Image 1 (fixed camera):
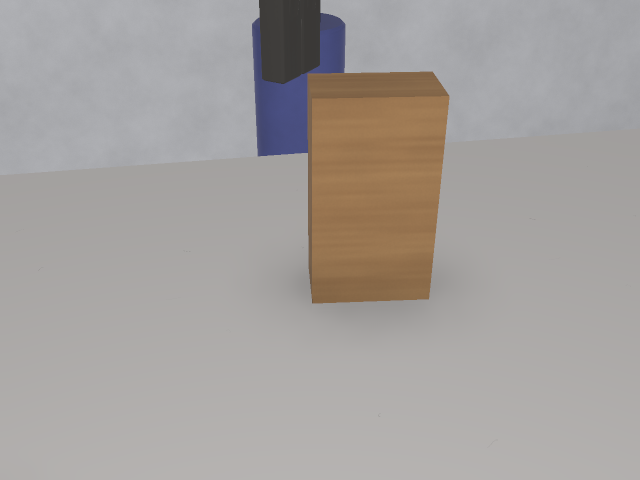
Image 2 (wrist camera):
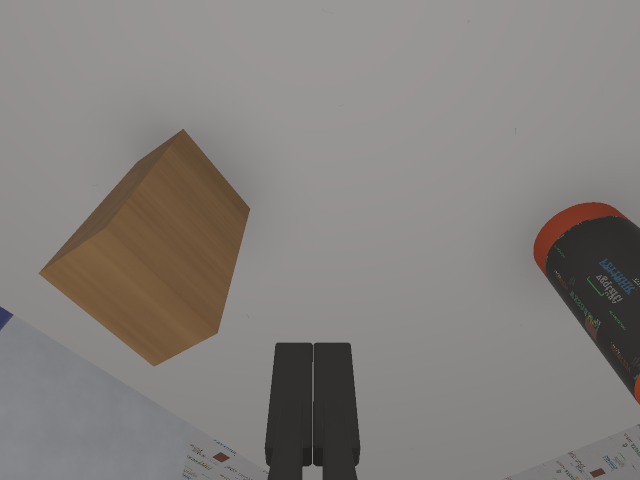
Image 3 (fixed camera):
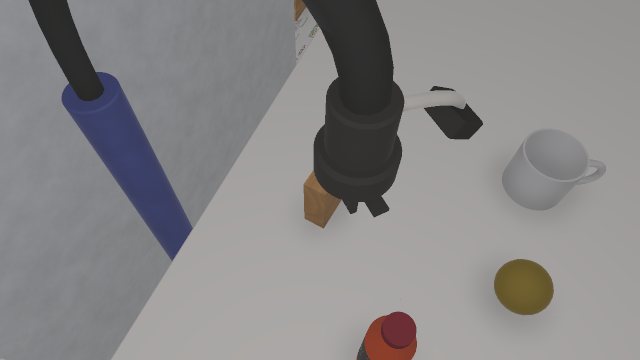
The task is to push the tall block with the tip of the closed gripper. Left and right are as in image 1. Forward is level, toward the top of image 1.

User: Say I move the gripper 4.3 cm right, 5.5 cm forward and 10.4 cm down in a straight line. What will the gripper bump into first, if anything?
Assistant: The tall block
